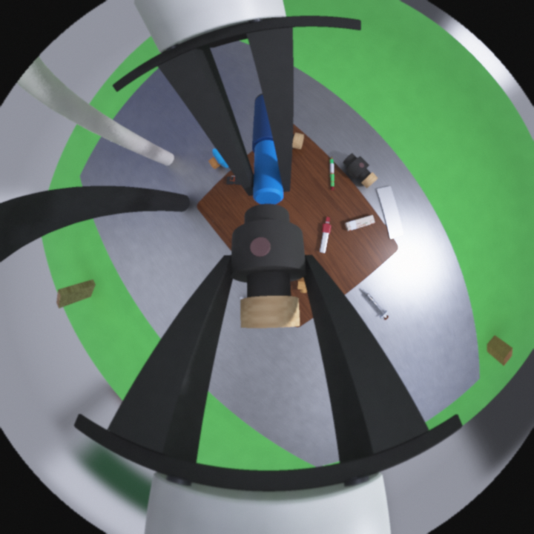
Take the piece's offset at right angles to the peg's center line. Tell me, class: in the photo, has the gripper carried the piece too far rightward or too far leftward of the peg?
It has carried it too far leftward.
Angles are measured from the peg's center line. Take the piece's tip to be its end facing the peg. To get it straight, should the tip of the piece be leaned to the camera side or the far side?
Lean it 3° to the camera side.
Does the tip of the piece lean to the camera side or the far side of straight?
It leans to the far side, by 3°.
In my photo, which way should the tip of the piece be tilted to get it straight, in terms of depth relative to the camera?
Toward the camera
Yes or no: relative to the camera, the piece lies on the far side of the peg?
Yes
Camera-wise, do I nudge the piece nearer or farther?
nearer
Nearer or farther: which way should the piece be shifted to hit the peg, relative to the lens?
Nearer
